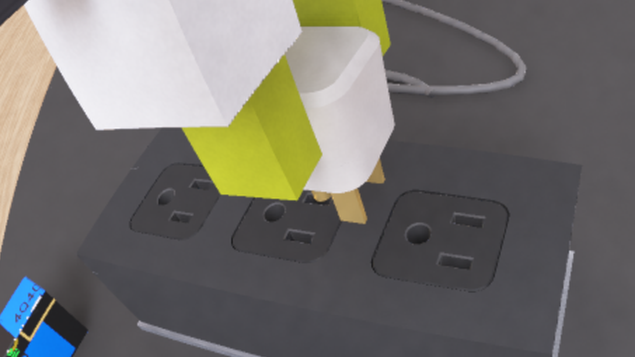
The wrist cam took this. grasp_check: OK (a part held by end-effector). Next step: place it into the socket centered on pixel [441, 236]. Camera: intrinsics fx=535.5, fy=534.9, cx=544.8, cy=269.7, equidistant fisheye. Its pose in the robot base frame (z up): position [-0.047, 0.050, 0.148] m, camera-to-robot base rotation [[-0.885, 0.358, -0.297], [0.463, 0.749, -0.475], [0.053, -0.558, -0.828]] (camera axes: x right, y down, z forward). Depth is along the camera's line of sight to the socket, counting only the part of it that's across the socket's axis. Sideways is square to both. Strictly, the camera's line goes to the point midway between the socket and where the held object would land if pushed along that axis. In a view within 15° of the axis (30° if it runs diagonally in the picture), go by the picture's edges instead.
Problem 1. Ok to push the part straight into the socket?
No. Move the part 20.4 mm right and 13.0 mm to the near side. Then push it straight in.

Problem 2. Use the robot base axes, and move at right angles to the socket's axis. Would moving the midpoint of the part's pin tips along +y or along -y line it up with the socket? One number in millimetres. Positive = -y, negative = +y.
-15.1

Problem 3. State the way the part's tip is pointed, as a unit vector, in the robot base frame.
[0.00, 0.00, -1.00]

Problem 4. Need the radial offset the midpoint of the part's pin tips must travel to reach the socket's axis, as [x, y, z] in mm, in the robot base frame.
[-18.9, 15.1, 0.0]
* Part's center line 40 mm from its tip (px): (301, 60)
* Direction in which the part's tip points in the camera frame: [-0.05, 0.56, 0.83]
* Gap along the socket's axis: 8.7 mm
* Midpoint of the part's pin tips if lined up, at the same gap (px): (437, 213)
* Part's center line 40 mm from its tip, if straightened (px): (301, 60)
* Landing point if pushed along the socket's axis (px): (352, 220)
